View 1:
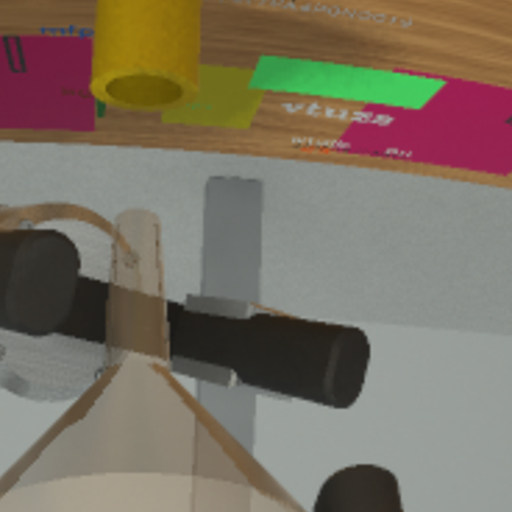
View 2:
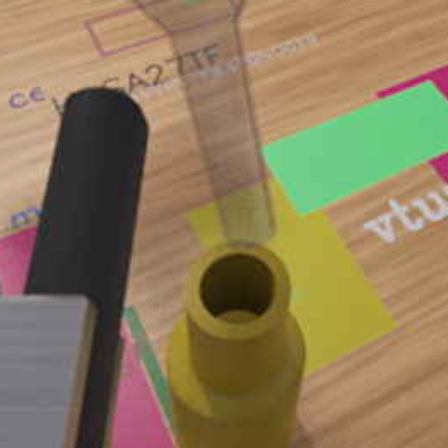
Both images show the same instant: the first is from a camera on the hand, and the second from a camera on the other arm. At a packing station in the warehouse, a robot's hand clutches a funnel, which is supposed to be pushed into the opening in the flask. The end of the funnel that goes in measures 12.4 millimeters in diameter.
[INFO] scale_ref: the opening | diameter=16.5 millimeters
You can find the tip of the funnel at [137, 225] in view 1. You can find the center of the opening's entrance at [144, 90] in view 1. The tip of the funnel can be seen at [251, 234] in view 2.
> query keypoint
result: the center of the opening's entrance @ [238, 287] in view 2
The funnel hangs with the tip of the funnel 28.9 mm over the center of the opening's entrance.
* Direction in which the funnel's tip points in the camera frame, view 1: [0.00, -0.84, 0.54]
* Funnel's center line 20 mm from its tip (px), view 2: [228, 136]

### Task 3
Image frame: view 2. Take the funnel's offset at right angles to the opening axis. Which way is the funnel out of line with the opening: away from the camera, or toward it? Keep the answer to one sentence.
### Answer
It is out of line toward the camera.

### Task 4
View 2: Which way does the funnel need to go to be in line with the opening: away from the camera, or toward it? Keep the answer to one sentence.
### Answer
It needs to go away from the camera.
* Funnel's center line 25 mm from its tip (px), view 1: [137, 315]
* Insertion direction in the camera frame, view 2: [-0.10, 0.69, 0.72]
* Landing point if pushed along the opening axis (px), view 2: [248, 305]
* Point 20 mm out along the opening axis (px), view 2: [239, 239]
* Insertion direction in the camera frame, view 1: [0.05, -1.00, 0.01]
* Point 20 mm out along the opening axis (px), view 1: [139, 178]

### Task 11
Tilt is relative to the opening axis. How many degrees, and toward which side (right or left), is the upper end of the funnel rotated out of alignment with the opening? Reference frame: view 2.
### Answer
13° to the left
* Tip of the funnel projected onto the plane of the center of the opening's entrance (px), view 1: [143, 99]

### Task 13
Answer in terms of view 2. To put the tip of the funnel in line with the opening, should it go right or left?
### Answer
Left

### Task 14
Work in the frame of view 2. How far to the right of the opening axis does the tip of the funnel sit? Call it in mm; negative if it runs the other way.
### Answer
2.3

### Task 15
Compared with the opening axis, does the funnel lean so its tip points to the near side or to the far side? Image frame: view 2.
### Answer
Near side

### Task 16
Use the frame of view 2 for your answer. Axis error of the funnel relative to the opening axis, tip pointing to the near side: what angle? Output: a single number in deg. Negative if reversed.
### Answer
30
